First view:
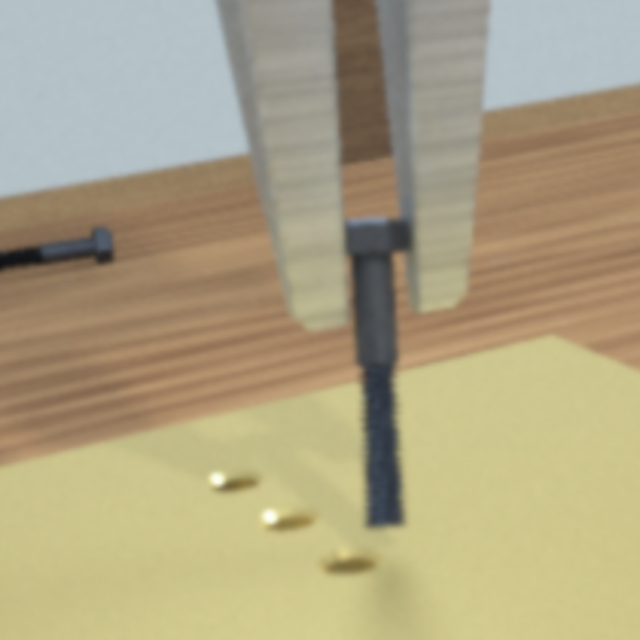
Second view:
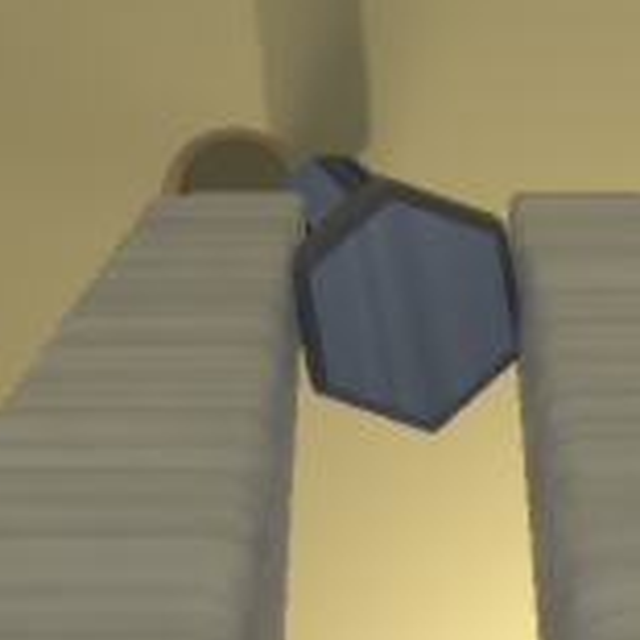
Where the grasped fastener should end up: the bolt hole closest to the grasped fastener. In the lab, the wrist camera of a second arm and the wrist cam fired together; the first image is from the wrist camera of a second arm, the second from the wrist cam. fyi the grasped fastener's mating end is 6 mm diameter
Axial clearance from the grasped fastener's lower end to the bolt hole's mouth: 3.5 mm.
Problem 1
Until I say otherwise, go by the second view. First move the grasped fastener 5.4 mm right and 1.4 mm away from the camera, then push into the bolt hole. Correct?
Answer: Not yet. That move goes the wrong way. Swing the grasped fastener's rear end 5° left and 16° away from the camera, pivoting on its leading end. Move the grasped fastener 5.4 mm left and 1.4 mm away from the camera. Then push it straight in.
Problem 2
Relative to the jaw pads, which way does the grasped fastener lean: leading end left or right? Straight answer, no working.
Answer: Left
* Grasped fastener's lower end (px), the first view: [385, 526]
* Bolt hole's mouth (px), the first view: [349, 561]
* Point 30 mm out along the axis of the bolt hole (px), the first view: [331, 340]
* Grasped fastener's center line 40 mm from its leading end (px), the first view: [370, 222]
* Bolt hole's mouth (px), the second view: [235, 198]
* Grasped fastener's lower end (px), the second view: [331, 207]
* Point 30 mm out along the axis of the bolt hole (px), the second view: [203, 437]
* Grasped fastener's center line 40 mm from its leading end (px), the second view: [411, 309]
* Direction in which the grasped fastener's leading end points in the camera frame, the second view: [-0.08, 0.08, 0.99]
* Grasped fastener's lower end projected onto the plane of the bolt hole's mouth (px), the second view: [332, 184]
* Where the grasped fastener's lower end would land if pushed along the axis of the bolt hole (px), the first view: [387, 551]
